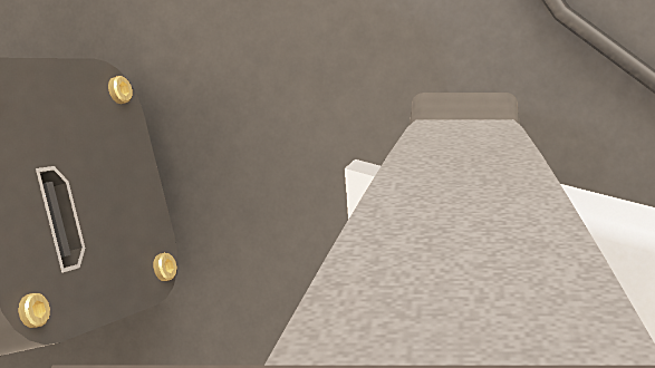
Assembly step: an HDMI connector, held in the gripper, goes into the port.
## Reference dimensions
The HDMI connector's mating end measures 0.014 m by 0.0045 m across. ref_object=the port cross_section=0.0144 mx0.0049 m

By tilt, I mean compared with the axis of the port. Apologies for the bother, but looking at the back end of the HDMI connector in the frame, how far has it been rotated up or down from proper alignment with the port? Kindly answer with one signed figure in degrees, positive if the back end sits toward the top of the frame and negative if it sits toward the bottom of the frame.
-26°
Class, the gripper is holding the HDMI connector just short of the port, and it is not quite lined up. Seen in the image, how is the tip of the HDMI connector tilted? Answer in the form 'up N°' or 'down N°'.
up 26°
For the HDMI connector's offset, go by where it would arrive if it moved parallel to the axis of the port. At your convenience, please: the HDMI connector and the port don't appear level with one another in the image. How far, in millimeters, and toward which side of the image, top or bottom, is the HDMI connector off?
Toward the bottom, 8.3 mm
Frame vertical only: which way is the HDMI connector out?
Toward the bottom
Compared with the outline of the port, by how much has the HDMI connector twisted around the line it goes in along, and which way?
Anticlockwise, 24°.
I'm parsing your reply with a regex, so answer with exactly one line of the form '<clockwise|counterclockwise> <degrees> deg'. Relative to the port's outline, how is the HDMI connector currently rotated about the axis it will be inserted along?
counterclockwise 24 deg
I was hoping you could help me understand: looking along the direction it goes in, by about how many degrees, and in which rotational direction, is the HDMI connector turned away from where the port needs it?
24° counterclockwise
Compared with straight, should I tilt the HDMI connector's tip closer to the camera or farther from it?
Closer to the camera.
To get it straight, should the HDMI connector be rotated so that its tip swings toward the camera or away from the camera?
Toward the camera
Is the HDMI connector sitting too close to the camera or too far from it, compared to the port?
Too far
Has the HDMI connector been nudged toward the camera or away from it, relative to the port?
Away from it
